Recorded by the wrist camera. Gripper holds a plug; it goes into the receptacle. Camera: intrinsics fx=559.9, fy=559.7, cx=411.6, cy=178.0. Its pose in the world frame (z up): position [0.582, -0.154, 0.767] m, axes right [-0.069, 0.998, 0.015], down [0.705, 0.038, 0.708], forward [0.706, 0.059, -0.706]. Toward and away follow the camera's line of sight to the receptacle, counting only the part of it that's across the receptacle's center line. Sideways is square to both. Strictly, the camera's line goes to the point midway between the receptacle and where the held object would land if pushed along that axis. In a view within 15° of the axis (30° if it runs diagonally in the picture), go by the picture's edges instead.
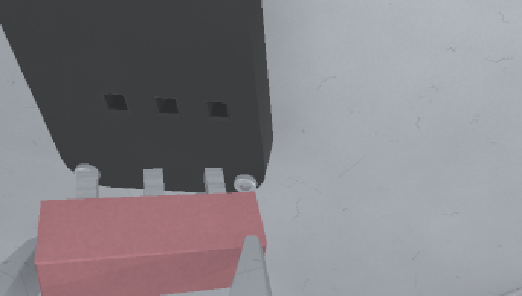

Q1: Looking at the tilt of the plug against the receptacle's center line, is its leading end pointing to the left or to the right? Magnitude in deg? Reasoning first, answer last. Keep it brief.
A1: Leading end at (153, 175)
20 mm back along its center line: (158, 248)
If it were straight, that would be at (119, 250)
The difference has a component of 34.3 px to the right
At about 5.74 px/mm, that's 34.3 / 5.74 = 6.0 mm
Its back end leans asin(6.0 / 20) = 17° that way, so its leading end points to the left
Answer: 17 deg left
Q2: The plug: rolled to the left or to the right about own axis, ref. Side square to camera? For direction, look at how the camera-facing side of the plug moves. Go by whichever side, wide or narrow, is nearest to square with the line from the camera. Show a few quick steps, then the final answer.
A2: Across its leading end, its midline runs from (77, 177) to (221, 173)
Square to the camera, that would run from (77, 179) to (221, 171)
So it's rolled about 3° to the right
Answer: Right
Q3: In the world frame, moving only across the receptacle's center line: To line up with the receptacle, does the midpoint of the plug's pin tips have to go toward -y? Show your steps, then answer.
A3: Move to the right ≈ -3.3 mm, along [0.50, 0.87, 0.00]
Move away from the viewer ≈ 2.9 mm, along [0.87, -0.50, 0.00]
y: -3.3 × 0.87 + 2.9 × -0.5 = -4.3 mm
Answer: Yes
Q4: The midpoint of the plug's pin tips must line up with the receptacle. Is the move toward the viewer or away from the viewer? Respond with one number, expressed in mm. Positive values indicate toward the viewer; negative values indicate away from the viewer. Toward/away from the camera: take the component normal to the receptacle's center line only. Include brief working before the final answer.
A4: Leading end at (153, 175), receptacle at (166, 107)
Gap along the axis ≈ 23.9 mm
Pushed straight in, it lands at (183, 105)
Its miss has a component of 8.9 px toward the viewer
Scale that way ≈ 3.03 px/mm
Offset = 8.9 / 3.03 = 2.9 mm
Answer: -2.9
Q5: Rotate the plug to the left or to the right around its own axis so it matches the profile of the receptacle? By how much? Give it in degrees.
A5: 11 deg left
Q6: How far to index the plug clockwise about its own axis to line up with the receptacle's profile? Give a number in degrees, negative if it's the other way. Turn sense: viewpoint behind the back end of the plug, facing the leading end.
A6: -11
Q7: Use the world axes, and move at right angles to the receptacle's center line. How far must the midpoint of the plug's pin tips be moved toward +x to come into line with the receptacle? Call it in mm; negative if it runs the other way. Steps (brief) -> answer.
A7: Move to the right ≈ -3.3 mm, along [0.50, 0.87, 0.00]
Move away from the viewer ≈ 2.9 mm, along [0.87, -0.50, 0.00]
x: -3.3 × 0.5 + 2.9 × 0.87 = 0.9 mm
Answer: +0.9
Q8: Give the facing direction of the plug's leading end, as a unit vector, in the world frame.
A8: [-0.03, -0.33, -0.94]
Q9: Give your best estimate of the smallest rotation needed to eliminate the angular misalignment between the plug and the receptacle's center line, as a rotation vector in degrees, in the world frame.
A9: [19, -2, 0]
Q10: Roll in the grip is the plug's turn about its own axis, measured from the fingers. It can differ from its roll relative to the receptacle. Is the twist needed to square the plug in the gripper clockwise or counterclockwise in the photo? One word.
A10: counterclockwise
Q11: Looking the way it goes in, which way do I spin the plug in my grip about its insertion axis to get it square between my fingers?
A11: Counterclockwise
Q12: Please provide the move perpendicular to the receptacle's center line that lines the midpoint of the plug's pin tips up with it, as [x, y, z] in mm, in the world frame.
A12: [0.9, -4.3, 0.0]
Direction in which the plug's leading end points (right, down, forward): [-0.34, -0.70, 0.63]
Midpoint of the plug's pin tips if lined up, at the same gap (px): (133, 177)
